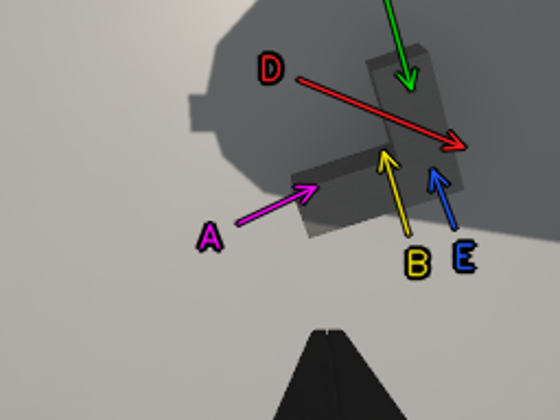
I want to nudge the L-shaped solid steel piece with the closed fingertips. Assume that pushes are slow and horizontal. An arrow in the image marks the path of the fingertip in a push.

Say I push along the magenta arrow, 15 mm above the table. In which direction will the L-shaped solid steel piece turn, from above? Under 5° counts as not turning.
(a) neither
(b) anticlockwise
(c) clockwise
a
